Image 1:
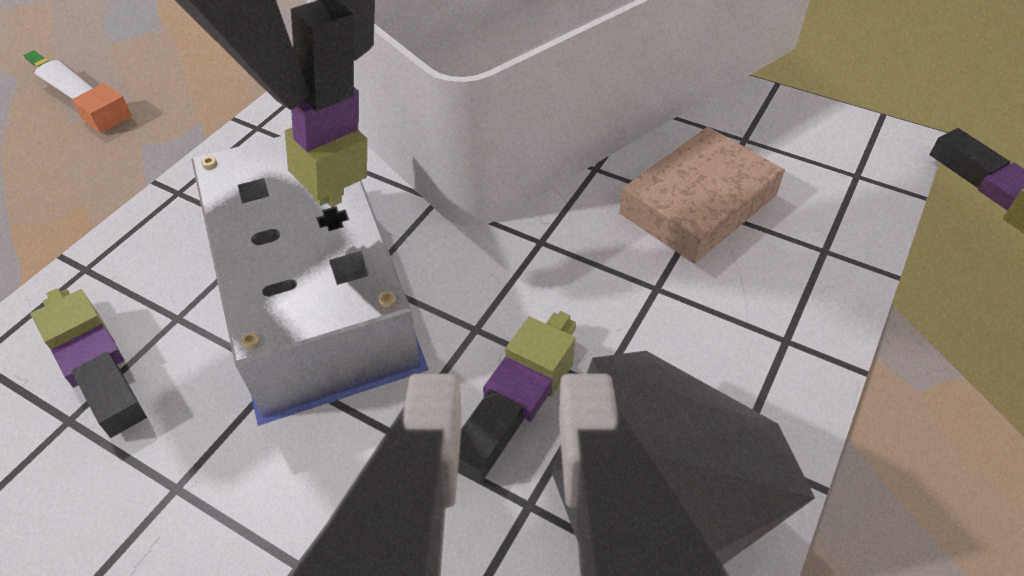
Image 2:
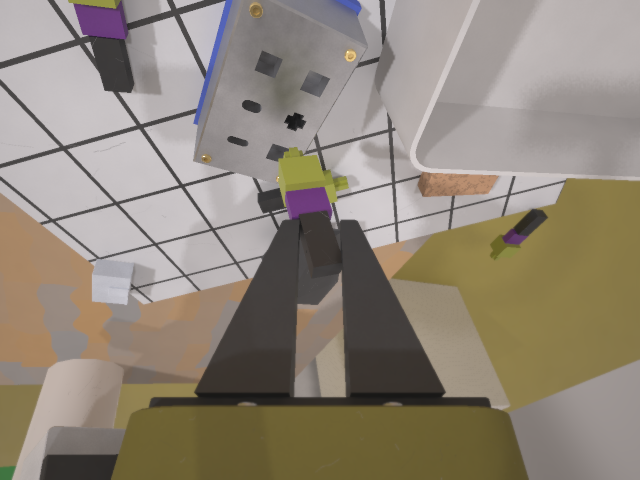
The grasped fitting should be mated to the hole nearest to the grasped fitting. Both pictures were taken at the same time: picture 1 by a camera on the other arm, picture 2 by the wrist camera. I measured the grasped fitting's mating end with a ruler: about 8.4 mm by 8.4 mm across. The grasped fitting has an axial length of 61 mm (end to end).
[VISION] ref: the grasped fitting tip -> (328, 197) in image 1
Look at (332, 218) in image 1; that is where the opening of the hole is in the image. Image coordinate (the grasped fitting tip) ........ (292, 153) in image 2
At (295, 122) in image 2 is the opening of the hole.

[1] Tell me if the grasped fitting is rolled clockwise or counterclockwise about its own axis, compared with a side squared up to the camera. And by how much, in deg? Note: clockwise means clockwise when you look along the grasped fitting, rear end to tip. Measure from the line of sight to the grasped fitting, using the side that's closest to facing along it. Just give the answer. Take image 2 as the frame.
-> clockwise, 15°
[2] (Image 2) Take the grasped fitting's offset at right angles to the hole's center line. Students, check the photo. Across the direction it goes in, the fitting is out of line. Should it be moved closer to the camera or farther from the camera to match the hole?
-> Closer
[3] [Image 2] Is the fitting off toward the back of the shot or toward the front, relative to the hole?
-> Toward the back
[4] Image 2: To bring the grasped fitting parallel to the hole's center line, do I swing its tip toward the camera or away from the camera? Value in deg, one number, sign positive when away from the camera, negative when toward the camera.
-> 4
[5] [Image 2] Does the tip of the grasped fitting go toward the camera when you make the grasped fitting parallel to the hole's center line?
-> no
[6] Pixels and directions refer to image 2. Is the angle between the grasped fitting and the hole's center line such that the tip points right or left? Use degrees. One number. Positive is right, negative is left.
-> -8
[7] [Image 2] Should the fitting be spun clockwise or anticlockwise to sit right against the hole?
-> clockwise
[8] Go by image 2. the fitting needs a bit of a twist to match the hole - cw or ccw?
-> cw
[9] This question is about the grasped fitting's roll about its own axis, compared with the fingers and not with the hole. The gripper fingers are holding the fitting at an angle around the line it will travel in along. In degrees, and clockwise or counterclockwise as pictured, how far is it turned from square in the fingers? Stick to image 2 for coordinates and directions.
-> 7 degrees, clockwise
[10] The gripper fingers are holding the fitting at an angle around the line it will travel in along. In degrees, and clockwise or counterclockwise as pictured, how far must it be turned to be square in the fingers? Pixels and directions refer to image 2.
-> 7 degrees, counterclockwise
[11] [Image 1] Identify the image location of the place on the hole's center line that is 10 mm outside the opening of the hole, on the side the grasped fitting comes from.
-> (327, 196)
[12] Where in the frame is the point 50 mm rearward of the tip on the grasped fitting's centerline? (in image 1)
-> (323, 50)
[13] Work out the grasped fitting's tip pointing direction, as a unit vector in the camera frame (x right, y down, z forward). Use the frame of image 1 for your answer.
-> [-0.16, 0.63, 0.76]
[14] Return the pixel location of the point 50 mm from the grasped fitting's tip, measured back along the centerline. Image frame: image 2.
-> (320, 246)
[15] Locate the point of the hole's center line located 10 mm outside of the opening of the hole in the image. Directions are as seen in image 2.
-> (296, 135)
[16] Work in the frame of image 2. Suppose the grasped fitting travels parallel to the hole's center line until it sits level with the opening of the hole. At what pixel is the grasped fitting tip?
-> (290, 131)
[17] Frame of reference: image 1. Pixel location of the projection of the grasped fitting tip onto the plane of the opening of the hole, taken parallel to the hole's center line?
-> (337, 231)
